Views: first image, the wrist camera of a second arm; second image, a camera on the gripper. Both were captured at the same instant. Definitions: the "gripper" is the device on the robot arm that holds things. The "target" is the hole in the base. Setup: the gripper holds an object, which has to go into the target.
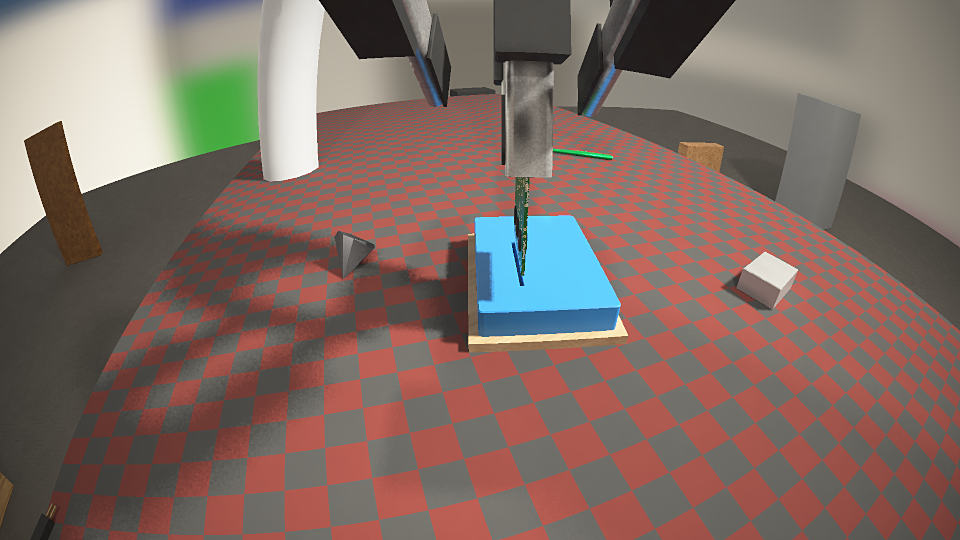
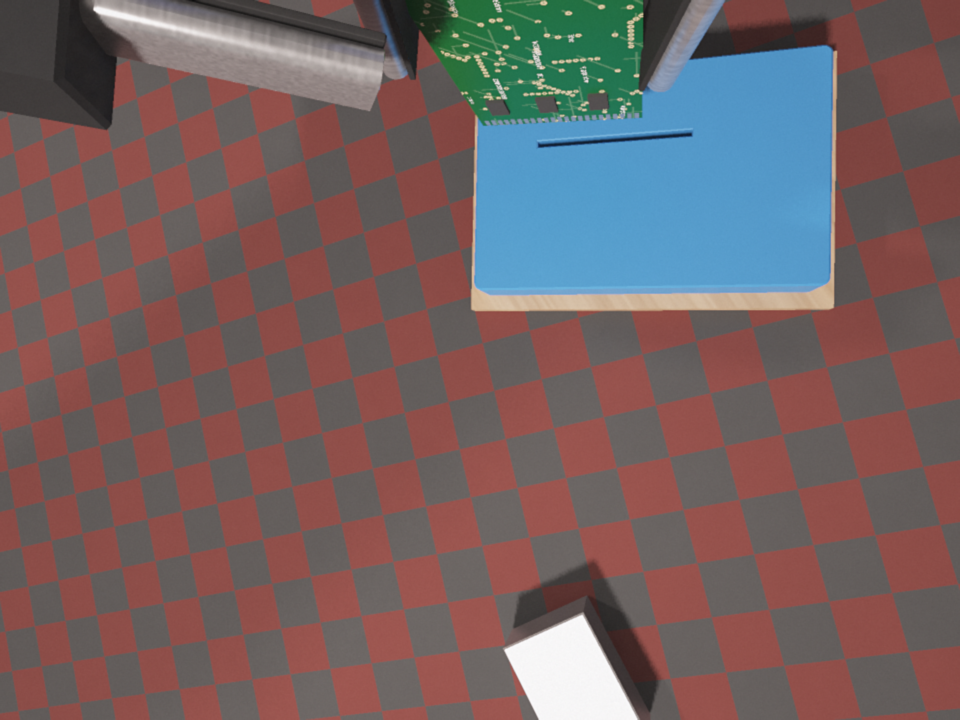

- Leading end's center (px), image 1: (518, 250)
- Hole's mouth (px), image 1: (516, 261)
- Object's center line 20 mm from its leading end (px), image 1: (520, 215)
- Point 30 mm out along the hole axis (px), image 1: (518, 212)
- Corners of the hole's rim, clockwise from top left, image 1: (511, 241), (514, 241), (523, 285), (520, 285)
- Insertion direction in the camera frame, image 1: [0.02, 0.84, 0.54]
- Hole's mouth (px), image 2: (612, 138)
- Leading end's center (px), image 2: (560, 119)
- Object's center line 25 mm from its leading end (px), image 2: (547, 82)
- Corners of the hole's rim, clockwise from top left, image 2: (538, 141), (692, 129), (692, 135), (537, 147)
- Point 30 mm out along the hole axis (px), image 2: (607, 97)
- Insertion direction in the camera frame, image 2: [0.26, 0.02, 0.97]
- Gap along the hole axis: 15 mm
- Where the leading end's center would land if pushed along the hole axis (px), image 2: (566, 138)
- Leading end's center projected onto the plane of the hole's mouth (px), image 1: (517, 275)

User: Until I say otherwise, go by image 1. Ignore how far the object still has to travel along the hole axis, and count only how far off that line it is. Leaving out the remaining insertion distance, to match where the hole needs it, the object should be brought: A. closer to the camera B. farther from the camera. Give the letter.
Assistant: B

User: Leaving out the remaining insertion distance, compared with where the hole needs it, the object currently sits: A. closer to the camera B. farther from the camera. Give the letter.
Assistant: A

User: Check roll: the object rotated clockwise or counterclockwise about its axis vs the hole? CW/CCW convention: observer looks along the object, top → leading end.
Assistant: Clockwise

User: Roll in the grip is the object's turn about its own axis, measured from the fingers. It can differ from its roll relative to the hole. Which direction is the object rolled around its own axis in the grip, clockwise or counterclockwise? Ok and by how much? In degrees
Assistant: 1° counterclockwise

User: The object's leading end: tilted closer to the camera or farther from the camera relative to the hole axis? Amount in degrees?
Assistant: 0°

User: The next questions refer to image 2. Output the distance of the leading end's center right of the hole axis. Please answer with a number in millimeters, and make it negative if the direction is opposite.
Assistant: -14
